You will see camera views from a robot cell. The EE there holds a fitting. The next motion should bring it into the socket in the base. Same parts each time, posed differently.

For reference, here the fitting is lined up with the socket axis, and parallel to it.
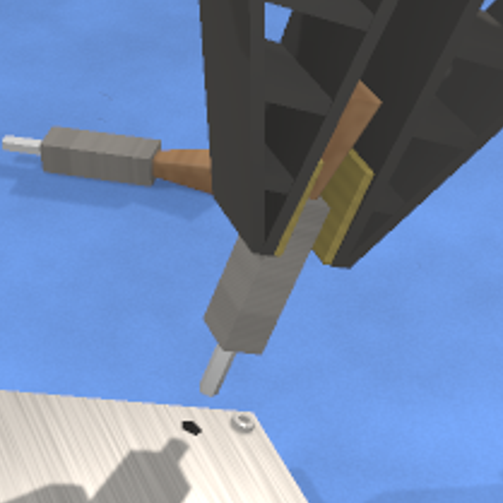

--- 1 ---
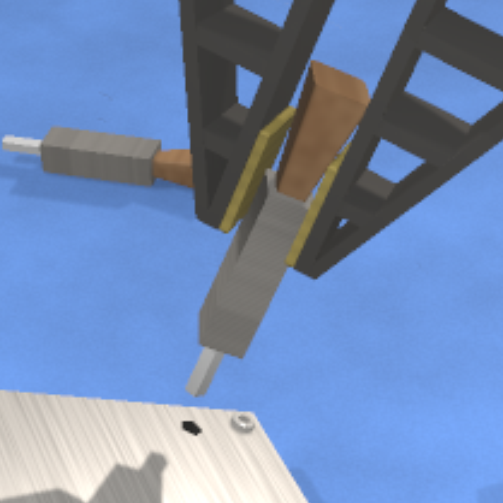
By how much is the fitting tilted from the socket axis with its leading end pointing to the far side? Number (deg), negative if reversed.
2
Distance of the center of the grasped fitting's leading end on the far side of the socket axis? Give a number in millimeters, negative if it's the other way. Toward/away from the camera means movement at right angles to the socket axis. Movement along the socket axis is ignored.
-5.4
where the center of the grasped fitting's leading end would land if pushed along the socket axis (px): [173, 436]
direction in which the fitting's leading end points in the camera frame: [-0.40, 0.73, 0.55]

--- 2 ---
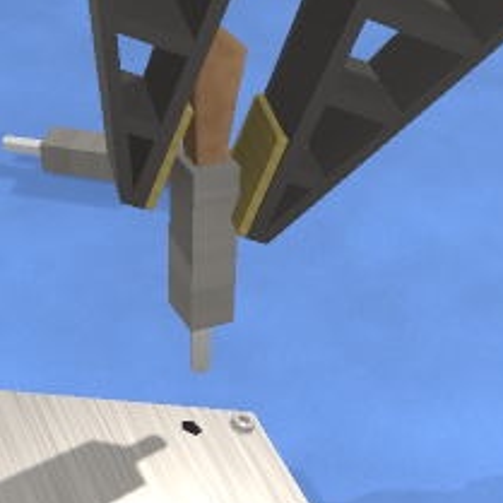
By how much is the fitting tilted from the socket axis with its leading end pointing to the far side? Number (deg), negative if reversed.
10
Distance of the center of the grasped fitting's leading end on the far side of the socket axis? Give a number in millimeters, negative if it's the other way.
0.8
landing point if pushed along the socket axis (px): [177, 419]
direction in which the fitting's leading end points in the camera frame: [-0.05, 0.75, 0.66]

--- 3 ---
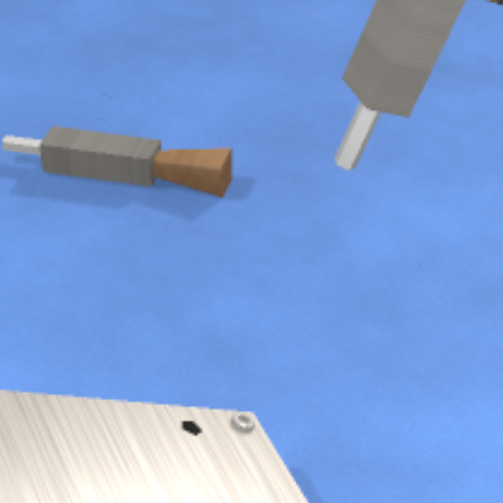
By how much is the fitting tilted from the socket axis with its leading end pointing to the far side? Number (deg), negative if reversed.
3
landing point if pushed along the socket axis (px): [217, 437]
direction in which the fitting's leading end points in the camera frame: [-0.37, 0.73, 0.57]

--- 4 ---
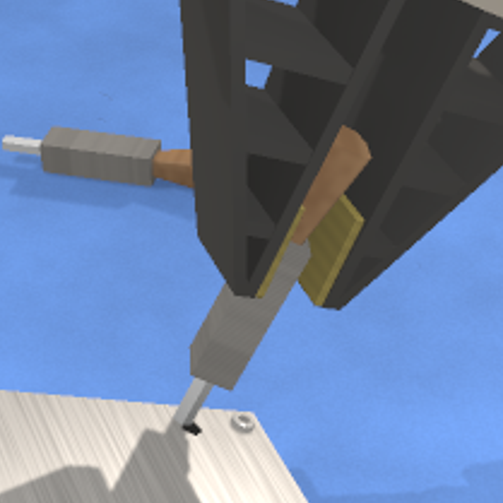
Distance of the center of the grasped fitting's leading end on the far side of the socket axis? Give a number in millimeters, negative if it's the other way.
0.0
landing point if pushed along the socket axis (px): [180, 422]
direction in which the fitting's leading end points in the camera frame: [-0.46, 0.73, 0.51]

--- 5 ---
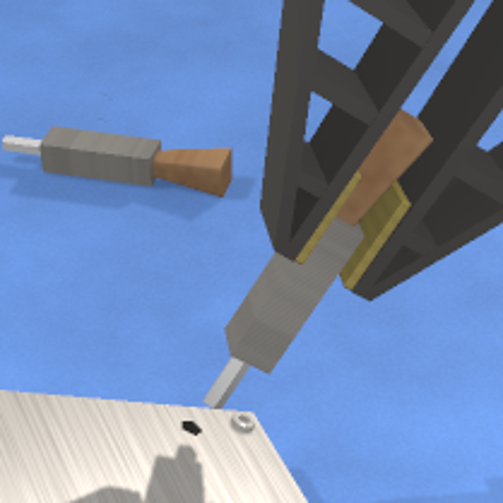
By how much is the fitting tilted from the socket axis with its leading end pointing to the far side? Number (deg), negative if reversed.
-6
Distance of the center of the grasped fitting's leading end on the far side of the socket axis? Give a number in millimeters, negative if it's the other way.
-1.8
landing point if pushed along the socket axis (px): [197, 435]
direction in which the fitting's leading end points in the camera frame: [-0.53, 0.74, 0.42]

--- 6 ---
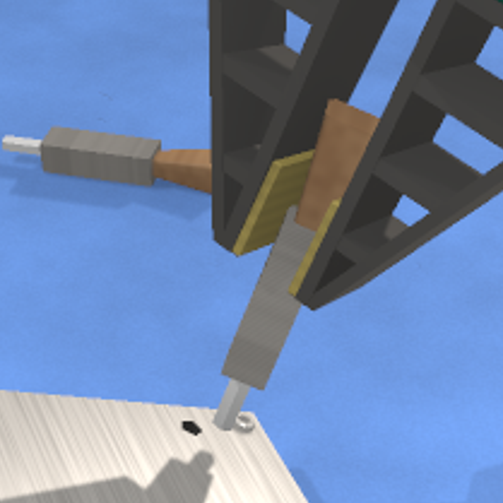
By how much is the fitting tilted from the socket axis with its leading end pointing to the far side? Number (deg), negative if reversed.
-1
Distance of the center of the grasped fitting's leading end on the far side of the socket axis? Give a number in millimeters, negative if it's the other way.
-2.9
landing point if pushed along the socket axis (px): [212, 446]
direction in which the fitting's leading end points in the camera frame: [-0.36, 0.78, 0.51]

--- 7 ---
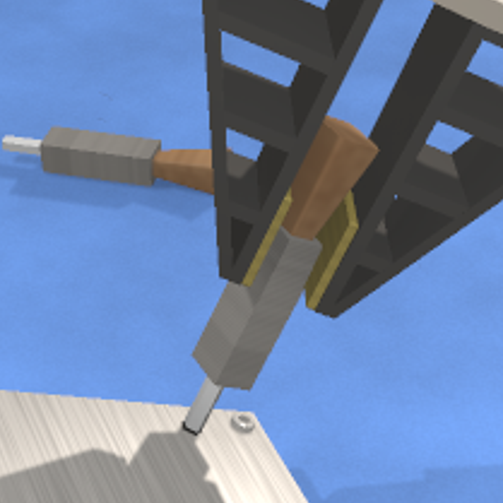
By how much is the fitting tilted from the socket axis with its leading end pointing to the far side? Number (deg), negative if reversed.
-6
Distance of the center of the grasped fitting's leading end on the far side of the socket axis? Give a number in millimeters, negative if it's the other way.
0.2
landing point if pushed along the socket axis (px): [192, 427]
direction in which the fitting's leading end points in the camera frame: [-0.44, 0.78, 0.44]
